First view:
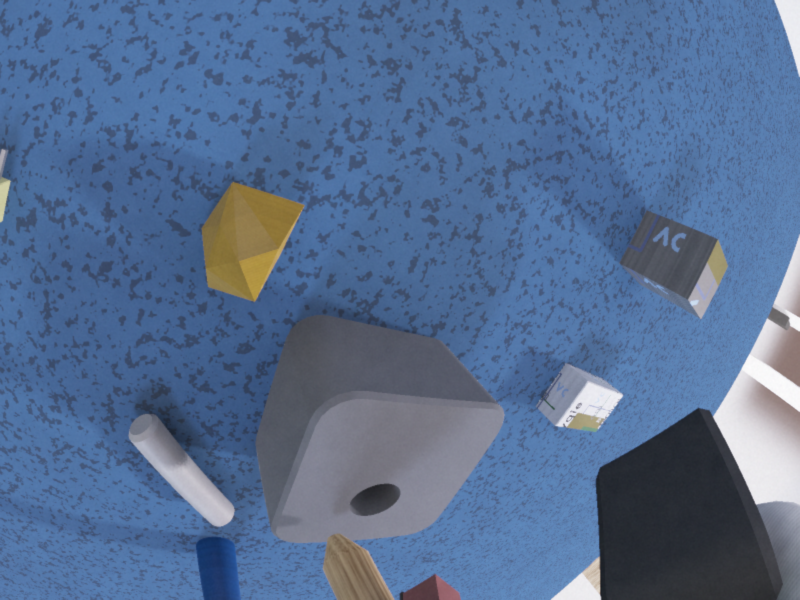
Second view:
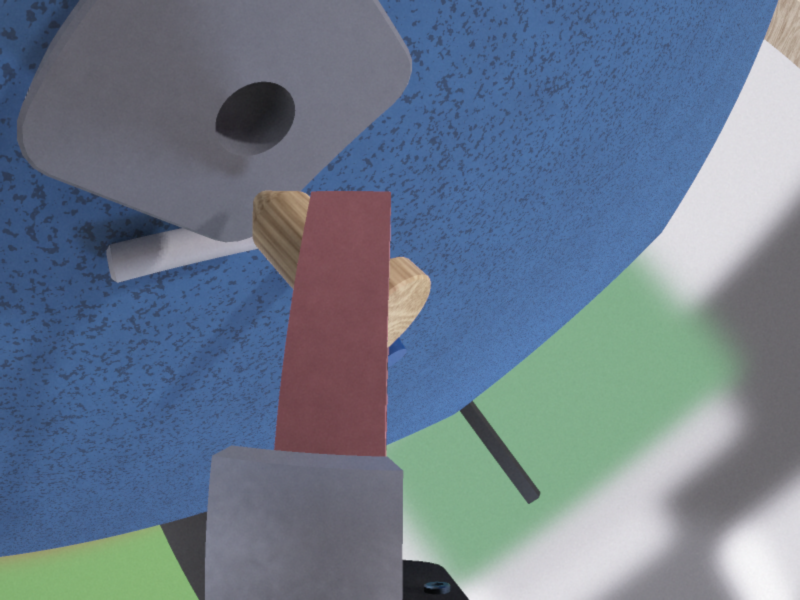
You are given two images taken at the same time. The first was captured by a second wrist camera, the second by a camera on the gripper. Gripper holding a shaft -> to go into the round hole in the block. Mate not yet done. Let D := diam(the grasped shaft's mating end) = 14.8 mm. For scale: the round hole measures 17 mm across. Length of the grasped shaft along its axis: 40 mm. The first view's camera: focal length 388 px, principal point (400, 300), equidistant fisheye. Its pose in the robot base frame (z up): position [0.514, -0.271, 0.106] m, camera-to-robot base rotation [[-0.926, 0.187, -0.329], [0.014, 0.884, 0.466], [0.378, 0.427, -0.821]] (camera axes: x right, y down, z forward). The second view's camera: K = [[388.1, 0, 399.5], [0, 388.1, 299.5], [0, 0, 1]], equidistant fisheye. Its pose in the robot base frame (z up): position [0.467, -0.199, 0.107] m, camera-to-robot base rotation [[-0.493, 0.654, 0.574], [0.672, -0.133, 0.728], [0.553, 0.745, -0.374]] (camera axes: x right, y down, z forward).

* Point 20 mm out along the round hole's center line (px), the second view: (294, 174)
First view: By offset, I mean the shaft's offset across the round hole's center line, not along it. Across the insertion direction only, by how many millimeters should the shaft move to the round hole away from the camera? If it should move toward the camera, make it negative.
-3.6 mm
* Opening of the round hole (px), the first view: (375, 500)
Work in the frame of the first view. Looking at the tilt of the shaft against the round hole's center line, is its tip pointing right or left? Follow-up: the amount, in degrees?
5 deg left
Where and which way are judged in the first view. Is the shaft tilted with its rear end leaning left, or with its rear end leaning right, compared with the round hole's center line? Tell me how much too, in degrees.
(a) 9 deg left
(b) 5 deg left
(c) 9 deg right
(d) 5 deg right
d
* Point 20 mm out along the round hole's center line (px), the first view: (399, 552)
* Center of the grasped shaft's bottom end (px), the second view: (262, 199)
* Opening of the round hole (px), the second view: (256, 120)
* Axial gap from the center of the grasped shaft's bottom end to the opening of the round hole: 5.8 mm
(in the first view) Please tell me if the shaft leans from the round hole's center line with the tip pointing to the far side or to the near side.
Near side
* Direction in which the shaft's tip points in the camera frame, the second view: [-0.69, -0.65, 0.32]
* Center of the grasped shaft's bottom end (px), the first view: (334, 536)
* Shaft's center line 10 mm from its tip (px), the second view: (286, 225)
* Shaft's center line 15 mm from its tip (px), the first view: (354, 578)
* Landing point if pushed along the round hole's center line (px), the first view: (329, 522)
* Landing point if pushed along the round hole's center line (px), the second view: (253, 184)
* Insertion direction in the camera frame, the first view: [-0.38, -0.43, 0.82]
